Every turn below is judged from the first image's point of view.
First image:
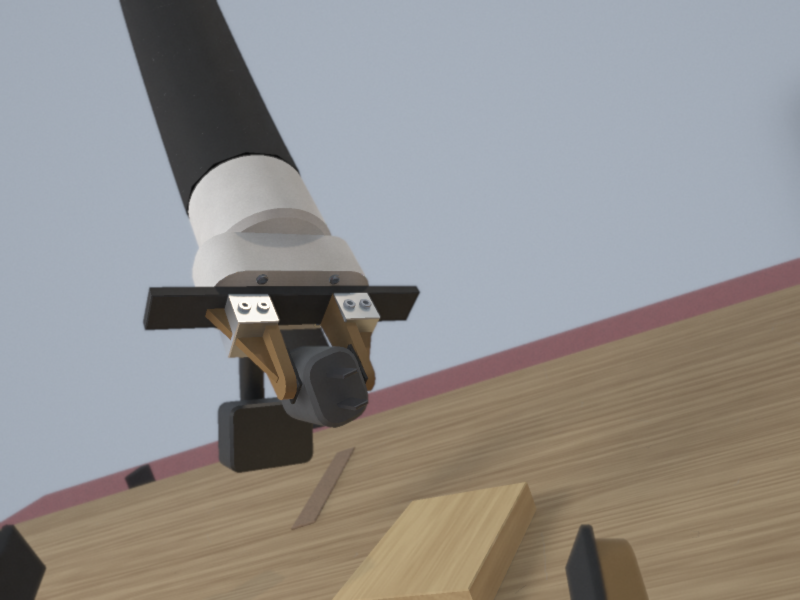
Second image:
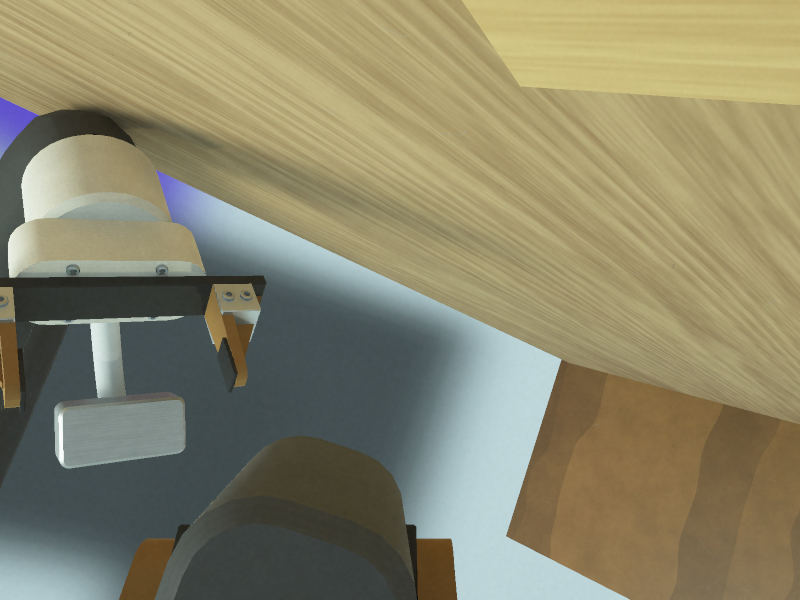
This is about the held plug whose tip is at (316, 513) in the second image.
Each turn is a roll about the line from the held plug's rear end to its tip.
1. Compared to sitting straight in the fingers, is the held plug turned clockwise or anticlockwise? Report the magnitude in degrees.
19° anticlockwise
